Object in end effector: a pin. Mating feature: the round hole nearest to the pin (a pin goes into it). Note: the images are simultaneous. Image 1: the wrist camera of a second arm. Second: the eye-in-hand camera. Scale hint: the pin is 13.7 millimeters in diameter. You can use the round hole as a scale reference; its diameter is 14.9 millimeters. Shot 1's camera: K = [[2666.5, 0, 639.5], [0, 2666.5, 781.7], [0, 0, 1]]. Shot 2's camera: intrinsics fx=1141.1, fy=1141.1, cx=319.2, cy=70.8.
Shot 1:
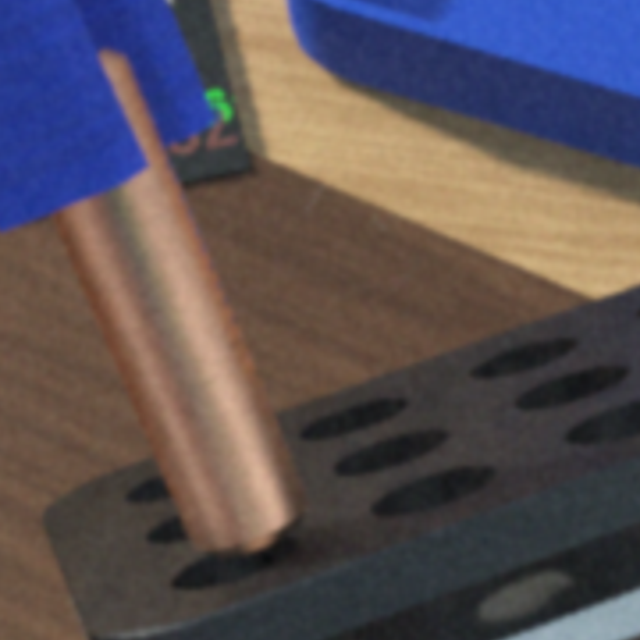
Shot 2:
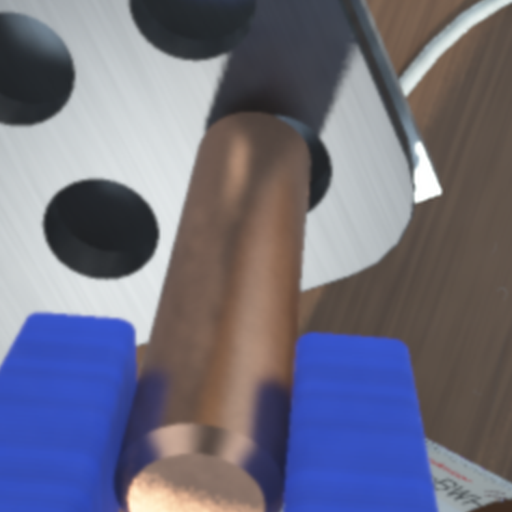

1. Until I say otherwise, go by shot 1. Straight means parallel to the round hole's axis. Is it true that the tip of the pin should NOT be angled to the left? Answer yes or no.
no

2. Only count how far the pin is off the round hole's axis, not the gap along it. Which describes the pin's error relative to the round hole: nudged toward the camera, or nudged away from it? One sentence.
It's nudged away from the camera.

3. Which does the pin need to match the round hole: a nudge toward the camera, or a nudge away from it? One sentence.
It needs a nudge toward the camera.

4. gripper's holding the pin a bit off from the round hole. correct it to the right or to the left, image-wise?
to the left
